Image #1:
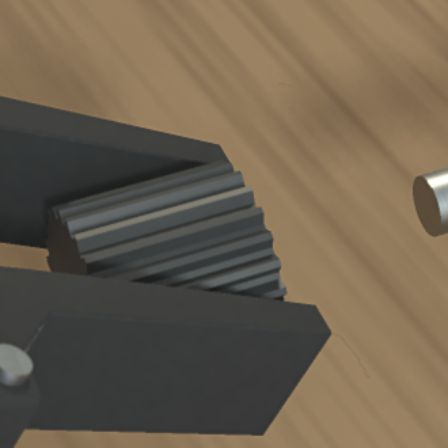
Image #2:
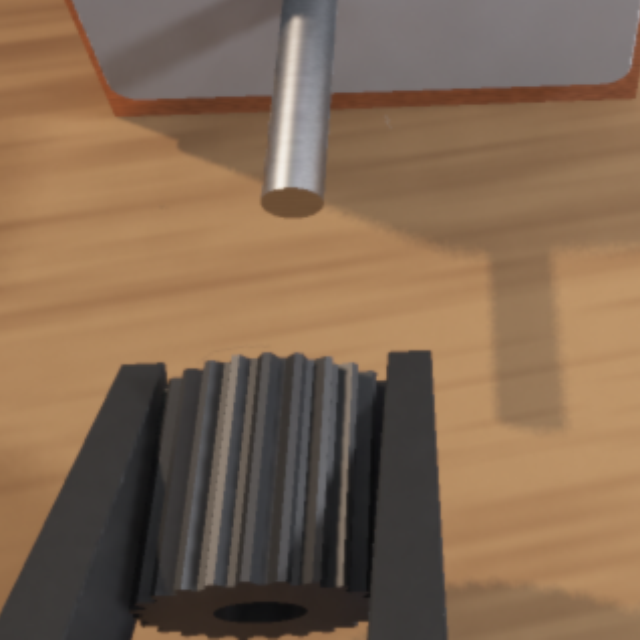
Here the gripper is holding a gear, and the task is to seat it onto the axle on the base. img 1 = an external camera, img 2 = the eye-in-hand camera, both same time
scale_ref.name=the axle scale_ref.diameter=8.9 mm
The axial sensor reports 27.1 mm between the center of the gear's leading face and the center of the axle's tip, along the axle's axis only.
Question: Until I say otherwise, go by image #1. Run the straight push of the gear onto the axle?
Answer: Yes. It's lined up and straight, so slide it straight on.
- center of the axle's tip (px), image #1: (426,206)
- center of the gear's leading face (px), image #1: (248,262)
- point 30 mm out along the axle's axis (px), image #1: (226,265)
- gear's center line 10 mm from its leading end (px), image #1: (178,283)
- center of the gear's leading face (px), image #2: (279,396)
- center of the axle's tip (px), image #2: (292,203)
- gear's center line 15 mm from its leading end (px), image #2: (267,528)
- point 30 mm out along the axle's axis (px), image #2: (272,420)
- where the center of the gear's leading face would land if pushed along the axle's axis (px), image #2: (296,203)
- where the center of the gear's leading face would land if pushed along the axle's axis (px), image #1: (428,209)
